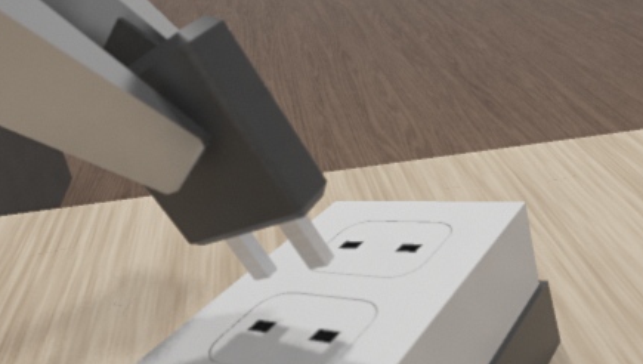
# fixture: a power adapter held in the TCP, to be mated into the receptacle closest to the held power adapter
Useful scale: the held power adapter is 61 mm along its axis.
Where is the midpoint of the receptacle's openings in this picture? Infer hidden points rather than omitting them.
[292, 330]
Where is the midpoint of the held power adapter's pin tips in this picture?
[293, 270]
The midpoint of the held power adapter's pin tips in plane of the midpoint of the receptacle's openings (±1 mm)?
No
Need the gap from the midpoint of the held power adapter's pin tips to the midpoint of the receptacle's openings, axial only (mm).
15 mm
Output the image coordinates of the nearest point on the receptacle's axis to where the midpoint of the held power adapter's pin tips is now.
[273, 281]
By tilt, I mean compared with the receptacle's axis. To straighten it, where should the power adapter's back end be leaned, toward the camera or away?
It should be leaned toward the camera.
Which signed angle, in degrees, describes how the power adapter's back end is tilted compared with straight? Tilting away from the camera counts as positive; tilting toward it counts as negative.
+5°
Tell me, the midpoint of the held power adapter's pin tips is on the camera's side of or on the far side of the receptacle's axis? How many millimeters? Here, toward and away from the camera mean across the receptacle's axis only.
Far side, 2 mm
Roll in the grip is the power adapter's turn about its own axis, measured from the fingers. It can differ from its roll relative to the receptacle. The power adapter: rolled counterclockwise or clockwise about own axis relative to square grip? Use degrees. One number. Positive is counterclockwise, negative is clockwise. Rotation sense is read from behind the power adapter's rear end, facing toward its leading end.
-28
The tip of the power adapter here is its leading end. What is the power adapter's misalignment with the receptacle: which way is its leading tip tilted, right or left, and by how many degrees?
Right, 15 degrees
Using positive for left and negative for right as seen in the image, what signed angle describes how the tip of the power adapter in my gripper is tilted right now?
-15°
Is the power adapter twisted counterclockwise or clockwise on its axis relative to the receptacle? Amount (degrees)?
Counterclockwise, 1°
